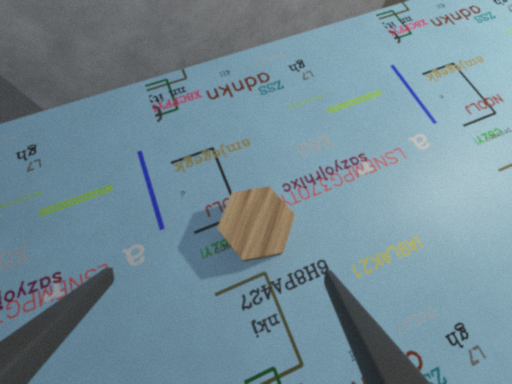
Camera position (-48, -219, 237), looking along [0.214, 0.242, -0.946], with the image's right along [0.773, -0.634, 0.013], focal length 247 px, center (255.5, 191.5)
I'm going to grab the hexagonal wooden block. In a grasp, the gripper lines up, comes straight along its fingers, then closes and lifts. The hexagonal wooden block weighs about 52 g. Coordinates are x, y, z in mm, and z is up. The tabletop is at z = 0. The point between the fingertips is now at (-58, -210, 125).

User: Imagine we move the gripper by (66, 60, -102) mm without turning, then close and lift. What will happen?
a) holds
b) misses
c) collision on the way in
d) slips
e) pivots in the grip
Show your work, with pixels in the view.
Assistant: Open fingertips: (203, 175) and (299, 176)
Their height above the table: 23 mm
Way in: clear.
Between the pads: nothing. They close 3 mm to the side of it.
Answer: b
